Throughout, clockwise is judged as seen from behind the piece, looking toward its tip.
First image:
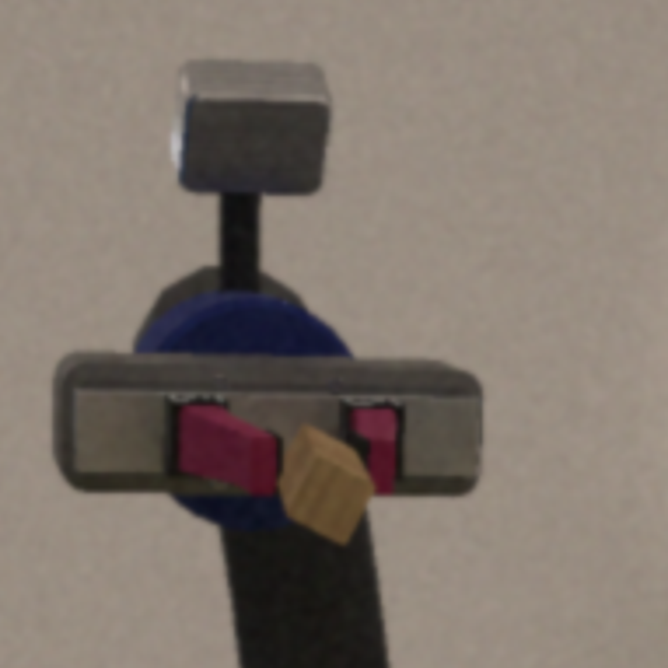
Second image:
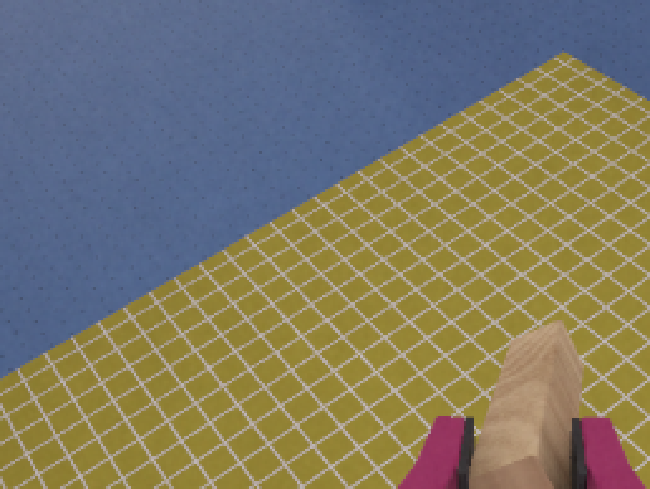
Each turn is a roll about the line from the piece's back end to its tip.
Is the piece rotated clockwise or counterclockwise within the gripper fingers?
Counterclockwise
